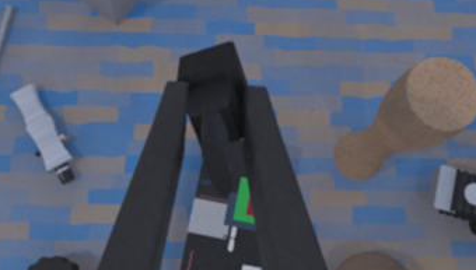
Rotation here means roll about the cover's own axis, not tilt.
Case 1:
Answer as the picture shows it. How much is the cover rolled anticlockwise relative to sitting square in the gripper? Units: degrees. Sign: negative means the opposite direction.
22.2

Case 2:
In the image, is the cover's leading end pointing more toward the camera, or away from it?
Away
